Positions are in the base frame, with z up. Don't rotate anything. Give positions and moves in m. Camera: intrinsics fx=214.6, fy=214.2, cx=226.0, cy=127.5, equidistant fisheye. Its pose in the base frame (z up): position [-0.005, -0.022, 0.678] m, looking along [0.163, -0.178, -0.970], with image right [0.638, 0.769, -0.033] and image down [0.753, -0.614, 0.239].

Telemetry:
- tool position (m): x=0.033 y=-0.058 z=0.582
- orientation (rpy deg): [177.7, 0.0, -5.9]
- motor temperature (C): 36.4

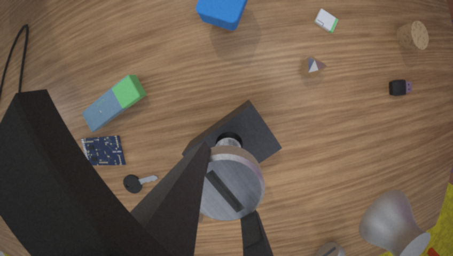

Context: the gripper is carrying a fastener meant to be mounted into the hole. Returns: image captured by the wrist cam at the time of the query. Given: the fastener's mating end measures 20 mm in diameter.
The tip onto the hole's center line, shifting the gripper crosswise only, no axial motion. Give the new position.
x=0.034 y=-0.058 z=0.582
